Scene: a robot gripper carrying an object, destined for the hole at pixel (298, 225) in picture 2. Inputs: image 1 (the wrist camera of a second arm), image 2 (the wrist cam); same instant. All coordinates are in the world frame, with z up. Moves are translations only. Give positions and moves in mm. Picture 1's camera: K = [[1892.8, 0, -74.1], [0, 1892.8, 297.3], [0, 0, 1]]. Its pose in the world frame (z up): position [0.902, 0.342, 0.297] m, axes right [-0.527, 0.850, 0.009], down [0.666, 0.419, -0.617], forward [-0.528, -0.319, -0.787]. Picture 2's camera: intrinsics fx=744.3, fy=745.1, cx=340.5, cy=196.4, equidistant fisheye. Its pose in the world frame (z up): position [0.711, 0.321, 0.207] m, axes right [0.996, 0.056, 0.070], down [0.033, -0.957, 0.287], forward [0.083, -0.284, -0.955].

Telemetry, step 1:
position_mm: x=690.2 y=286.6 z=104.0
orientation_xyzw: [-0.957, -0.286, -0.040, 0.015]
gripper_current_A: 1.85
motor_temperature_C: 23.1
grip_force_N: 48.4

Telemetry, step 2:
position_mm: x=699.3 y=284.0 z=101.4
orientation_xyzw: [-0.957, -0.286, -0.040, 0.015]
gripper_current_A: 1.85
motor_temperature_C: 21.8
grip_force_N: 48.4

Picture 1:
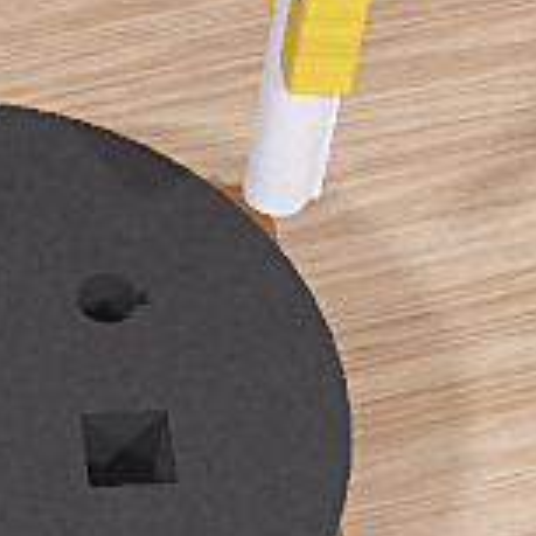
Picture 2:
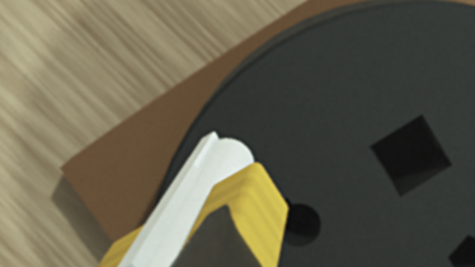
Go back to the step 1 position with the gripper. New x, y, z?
x=690.2 y=286.6 z=104.0

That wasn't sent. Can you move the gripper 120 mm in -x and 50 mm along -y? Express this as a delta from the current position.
x=-120.0 y=-50.0 z=0.0

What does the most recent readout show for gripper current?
1.85 A

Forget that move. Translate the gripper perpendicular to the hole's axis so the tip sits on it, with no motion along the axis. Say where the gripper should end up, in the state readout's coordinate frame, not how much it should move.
x=714.1 y=263.7 z=101.4
